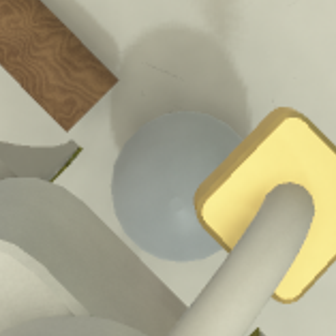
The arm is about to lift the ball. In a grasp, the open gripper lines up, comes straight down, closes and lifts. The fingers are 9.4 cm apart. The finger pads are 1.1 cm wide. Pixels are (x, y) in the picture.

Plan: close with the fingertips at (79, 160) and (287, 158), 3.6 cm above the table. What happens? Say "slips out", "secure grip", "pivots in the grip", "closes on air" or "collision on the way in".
secure grip
